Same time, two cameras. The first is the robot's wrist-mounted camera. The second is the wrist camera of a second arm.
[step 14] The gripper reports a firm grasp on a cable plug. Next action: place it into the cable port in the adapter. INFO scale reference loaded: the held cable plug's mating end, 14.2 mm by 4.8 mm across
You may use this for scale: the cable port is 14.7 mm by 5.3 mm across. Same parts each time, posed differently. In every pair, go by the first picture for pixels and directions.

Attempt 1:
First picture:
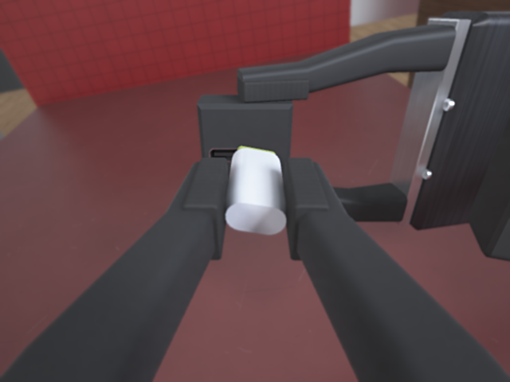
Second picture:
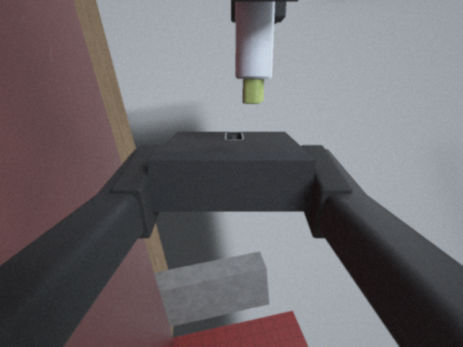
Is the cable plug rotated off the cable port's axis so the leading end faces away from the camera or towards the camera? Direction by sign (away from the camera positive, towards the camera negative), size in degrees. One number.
0.0
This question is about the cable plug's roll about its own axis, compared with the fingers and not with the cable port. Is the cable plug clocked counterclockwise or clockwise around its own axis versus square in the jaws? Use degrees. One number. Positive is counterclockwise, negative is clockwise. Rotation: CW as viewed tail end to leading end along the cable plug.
-11.0
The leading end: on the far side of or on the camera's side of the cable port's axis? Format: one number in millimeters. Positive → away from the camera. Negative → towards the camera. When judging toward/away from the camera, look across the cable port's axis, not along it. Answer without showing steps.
-6.8
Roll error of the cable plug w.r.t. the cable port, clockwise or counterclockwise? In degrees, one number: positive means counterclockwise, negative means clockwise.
-11.0
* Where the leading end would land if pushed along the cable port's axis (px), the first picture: (256, 142)

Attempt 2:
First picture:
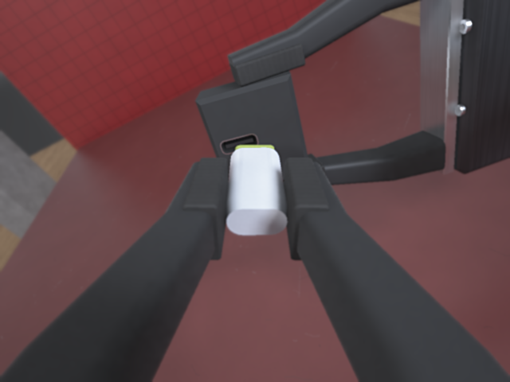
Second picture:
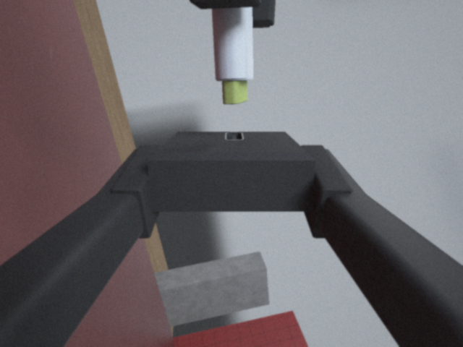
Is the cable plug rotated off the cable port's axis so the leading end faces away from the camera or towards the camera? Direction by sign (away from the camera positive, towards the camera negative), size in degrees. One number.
-2.2
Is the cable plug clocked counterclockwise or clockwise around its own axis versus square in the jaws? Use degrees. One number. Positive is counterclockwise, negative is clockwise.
0.0
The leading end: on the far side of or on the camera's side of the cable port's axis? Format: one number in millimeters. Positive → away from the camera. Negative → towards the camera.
-2.6
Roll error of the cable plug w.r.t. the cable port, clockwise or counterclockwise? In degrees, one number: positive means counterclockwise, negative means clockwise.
-15.6
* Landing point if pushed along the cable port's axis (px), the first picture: (254, 139)

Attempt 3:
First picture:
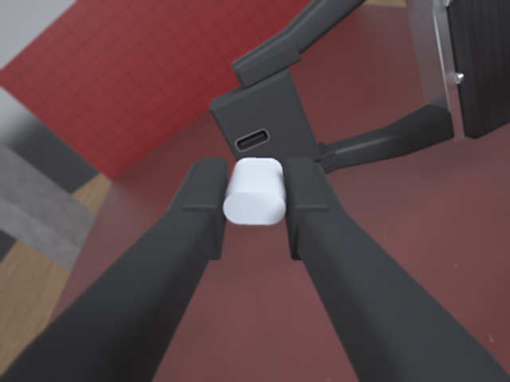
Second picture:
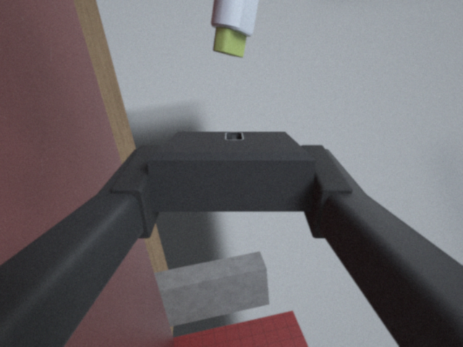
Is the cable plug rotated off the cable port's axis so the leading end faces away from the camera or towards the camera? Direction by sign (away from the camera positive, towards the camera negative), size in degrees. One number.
9.7
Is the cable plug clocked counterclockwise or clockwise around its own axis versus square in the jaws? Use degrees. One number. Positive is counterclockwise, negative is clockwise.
-0.2
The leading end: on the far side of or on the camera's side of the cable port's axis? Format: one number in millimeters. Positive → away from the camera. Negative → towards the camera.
0.5
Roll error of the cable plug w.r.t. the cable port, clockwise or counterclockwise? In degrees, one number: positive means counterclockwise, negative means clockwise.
-24.9
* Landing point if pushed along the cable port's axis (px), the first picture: (258, 141)
